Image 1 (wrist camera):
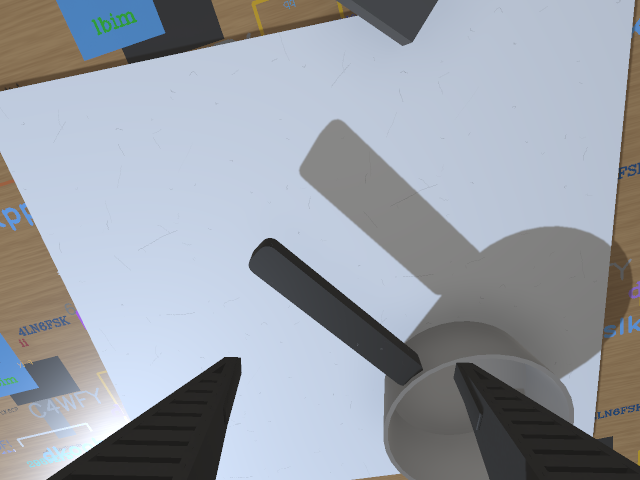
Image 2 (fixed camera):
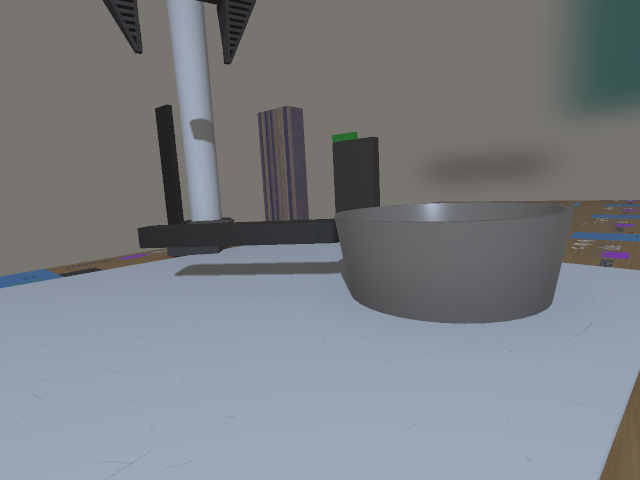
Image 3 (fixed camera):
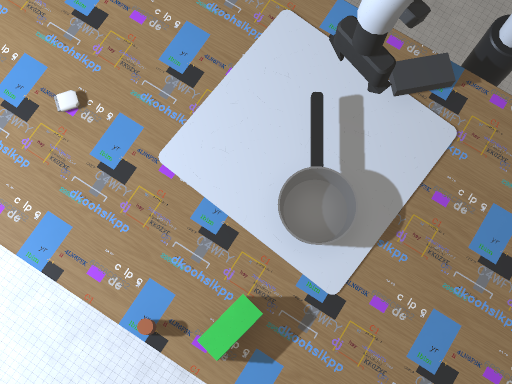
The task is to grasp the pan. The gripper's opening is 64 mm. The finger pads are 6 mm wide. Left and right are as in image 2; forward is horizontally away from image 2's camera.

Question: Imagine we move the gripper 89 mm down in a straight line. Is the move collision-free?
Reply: Yes.
